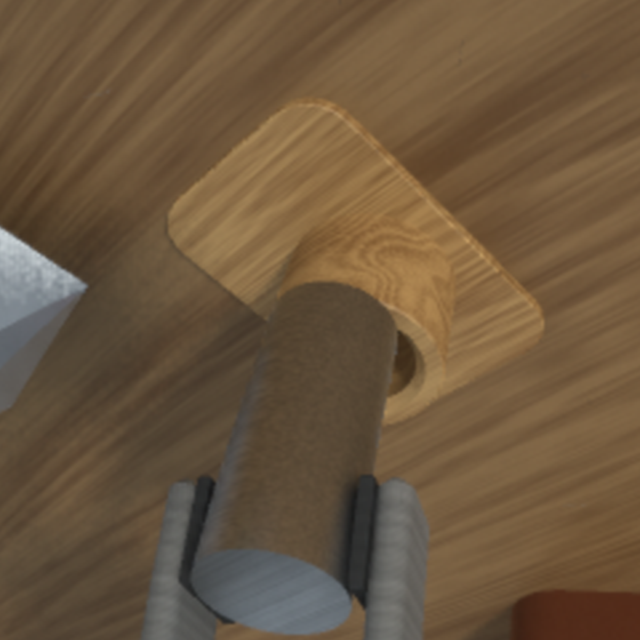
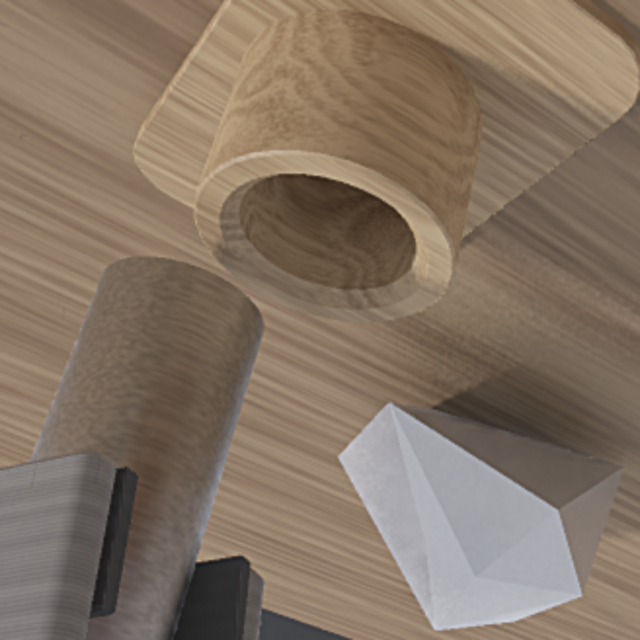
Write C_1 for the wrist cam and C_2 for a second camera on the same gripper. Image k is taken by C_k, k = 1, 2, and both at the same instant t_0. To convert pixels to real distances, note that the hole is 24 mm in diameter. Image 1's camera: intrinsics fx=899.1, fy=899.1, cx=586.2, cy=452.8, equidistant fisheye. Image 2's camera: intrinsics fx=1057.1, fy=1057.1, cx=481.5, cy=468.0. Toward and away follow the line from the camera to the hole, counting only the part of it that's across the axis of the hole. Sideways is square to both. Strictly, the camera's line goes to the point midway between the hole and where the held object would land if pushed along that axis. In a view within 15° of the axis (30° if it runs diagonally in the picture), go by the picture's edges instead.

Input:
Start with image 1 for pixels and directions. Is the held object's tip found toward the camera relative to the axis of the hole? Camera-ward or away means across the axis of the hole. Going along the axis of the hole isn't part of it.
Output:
Yes

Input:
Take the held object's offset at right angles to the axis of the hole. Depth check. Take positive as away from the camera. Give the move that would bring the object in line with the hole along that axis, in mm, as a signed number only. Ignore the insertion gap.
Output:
+17.4

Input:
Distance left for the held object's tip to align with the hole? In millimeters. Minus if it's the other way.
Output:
-4.6

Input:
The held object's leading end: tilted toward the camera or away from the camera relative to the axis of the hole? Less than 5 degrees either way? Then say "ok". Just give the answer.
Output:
ok

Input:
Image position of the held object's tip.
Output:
(333, 331)

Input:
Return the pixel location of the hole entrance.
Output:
(351, 366)

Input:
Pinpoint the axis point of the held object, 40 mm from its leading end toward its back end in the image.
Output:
(283, 534)

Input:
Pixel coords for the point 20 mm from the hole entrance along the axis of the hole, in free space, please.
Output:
(333, 449)

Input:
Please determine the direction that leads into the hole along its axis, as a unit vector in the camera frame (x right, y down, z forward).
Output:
[-0.01, -0.78, 0.63]

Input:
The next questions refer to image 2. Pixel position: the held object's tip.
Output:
(183, 308)

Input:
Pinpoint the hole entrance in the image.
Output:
(324, 247)

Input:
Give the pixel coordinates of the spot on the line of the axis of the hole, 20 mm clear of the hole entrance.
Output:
(290, 375)

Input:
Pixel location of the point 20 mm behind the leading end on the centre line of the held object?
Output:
(138, 440)

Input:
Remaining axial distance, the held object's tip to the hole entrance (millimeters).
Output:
9.7 mm

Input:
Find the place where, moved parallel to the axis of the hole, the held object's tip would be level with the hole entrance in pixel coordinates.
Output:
(202, 249)

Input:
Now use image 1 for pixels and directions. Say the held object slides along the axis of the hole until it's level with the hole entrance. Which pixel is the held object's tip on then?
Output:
(343, 293)

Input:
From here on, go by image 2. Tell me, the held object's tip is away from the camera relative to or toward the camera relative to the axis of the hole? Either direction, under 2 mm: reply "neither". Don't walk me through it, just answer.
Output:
Away

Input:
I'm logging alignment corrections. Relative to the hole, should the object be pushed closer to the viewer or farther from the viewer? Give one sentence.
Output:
It should be pushed closer to the viewer.
